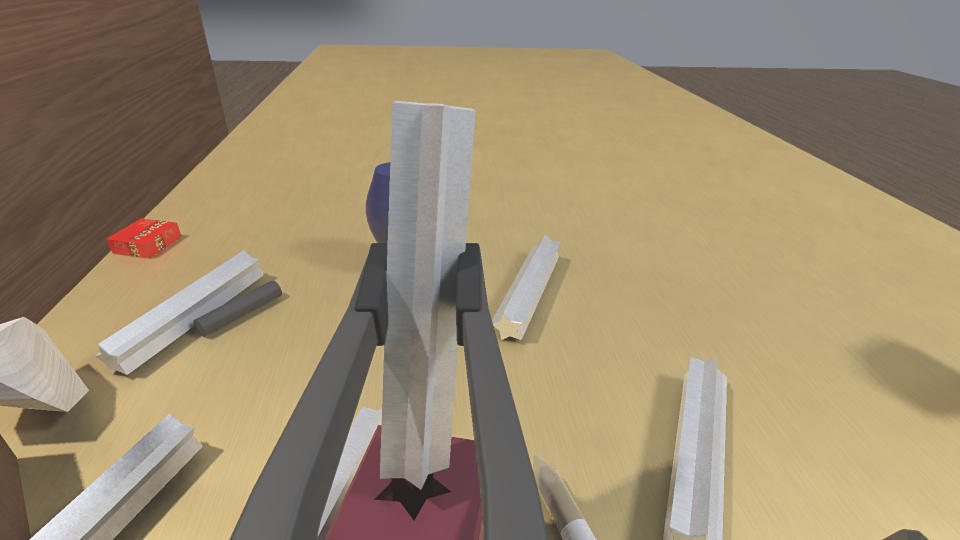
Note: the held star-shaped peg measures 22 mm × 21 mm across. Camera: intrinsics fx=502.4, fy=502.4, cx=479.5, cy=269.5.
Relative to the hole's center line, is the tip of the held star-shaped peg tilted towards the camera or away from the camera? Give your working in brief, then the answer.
Tip at [412, 467]
50 mm back along its center line: [420, 320]
If it were straight, that would be at [409, 339]
The difference has a component of 22.7 px away from the camera
At about 2.03 px/mm, that's 22.7 / 2.03 = 11.2 mm
Its rear end leans asin(11.2 / 50) = 13° that way, so its tip points towards the camera
=> Towards

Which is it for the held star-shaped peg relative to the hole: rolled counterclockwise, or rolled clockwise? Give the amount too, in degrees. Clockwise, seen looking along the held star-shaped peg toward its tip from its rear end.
Counterclockwise, 10°
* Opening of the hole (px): [412, 485]
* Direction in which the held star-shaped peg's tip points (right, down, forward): [-0.08, 0.96, 0.25]
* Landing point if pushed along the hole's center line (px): [413, 483]
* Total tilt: 14°
